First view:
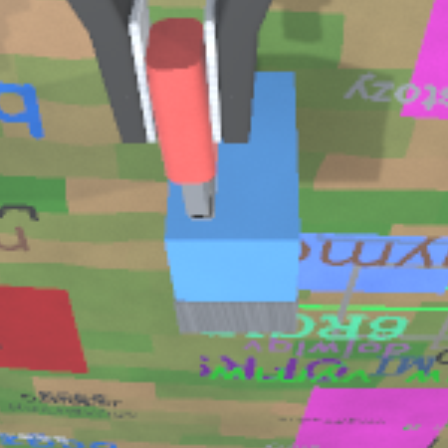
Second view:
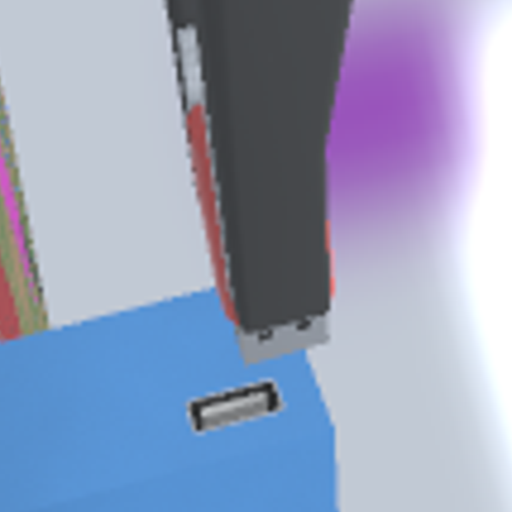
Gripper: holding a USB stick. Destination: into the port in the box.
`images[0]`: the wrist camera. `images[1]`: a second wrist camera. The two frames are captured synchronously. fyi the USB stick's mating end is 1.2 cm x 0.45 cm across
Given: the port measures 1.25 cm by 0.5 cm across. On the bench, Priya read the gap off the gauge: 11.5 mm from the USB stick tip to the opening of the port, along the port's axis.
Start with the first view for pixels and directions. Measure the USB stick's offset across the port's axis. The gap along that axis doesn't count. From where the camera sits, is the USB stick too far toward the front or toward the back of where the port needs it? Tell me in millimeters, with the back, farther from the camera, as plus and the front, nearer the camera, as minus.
-7.9 mm
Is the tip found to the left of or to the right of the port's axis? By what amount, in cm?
left, 0.09 cm
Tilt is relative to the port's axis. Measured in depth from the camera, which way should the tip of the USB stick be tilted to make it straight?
Away from the camera
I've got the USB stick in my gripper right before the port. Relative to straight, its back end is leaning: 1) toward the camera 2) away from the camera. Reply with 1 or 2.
2
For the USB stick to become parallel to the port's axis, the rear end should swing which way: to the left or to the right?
right
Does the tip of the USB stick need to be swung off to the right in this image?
No.
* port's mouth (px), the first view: (202, 195)
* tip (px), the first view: (198, 193)
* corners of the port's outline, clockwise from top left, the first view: (193, 173), (214, 173), (212, 217), (190, 217)
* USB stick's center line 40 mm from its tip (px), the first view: (176, 55)
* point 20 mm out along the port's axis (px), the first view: (197, 140)
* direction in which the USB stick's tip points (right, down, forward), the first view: [0.04, 0.63, 0.77]
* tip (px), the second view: (283, 342)
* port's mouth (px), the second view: (234, 406)
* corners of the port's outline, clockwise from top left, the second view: (187, 403), (272, 381), (281, 408), (196, 431)
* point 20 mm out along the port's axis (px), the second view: (221, 318)
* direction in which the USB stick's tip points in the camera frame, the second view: [0.02, 0.57, 0.82]
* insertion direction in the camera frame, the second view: [-0.01, 0.61, 0.79]
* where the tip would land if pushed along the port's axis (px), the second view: (287, 390)
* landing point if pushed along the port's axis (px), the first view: (202, 223)
